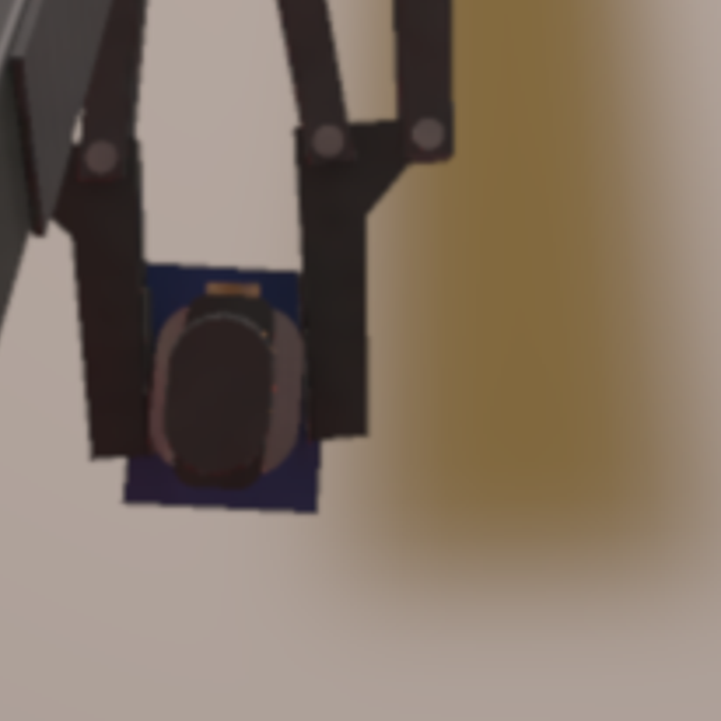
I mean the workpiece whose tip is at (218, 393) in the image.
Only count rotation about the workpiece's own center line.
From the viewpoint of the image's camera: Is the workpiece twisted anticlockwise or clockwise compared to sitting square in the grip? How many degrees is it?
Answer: 8° clockwise

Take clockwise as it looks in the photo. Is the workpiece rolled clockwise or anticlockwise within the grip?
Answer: Clockwise
